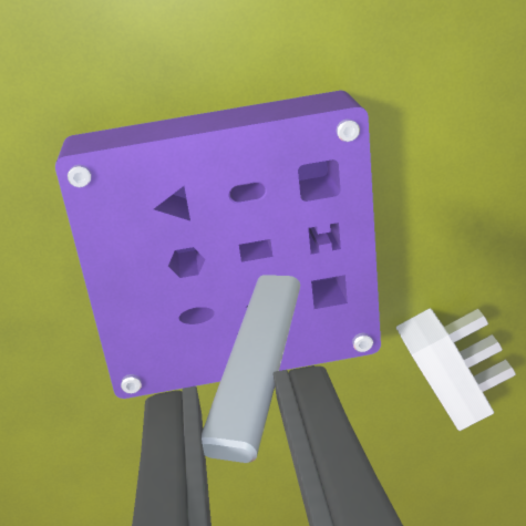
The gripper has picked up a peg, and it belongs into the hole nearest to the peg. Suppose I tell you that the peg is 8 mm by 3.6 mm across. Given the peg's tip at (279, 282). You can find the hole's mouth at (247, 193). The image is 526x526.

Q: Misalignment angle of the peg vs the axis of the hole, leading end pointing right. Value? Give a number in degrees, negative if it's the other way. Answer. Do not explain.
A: +21.0
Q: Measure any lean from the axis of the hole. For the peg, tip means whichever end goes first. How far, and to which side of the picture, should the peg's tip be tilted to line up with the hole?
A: 21.0° to the left
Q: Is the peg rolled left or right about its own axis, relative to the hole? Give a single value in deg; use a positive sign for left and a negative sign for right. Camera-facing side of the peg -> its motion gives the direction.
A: +0.1
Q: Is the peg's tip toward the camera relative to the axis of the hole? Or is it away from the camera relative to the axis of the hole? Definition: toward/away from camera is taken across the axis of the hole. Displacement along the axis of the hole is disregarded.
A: toward
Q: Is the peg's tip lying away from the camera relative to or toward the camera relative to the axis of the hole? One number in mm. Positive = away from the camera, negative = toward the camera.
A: -4.4
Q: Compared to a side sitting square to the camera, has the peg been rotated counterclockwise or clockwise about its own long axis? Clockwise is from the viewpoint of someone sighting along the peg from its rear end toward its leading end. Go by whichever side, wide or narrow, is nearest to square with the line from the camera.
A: counterclockwise
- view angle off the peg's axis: 37.1 degrees
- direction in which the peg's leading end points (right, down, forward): [0.28, -0.38, 0.88]
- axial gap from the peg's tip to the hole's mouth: 46.1 mm
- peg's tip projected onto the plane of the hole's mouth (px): (244, 177)
